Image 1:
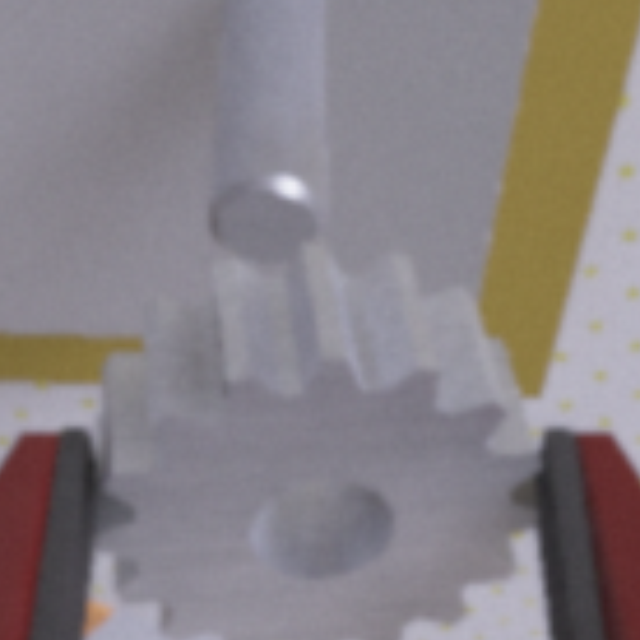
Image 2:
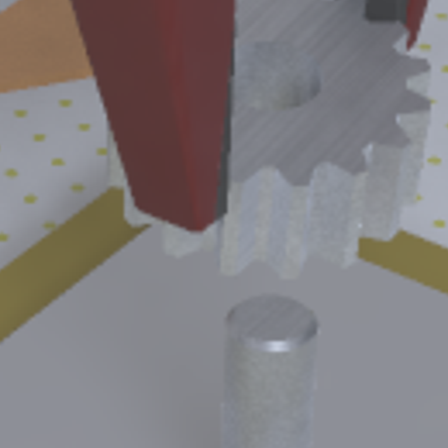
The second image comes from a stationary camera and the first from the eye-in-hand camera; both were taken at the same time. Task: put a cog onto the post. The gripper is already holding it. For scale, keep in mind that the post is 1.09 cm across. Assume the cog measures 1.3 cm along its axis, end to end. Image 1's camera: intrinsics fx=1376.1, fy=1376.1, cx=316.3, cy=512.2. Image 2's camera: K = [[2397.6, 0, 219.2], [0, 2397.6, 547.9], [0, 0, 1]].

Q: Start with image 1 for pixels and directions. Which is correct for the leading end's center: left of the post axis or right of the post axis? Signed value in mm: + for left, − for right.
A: -3.5
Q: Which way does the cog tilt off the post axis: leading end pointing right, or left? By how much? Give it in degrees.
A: left, 6.4°
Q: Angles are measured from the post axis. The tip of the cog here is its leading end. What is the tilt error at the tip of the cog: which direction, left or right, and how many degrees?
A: Left, 6.4°
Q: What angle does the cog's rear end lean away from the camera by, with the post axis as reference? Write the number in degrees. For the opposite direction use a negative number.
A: -6.7
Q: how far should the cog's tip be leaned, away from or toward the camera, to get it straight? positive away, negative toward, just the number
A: -6.7°
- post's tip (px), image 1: (267, 228)
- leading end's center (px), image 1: (304, 414)
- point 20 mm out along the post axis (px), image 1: (262, 390)
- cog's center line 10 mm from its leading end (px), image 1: (318, 501)
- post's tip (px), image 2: (272, 317)
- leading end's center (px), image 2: (262, 168)
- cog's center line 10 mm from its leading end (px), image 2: (268, 98)
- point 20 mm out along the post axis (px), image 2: (278, 173)
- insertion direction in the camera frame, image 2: [-0.02, 0.74, 0.67]
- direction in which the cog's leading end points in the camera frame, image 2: [-0.05, 0.63, 0.78]
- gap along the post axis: 22.5 mm
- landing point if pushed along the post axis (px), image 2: (255, 332)
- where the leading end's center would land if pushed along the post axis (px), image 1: (305, 229)
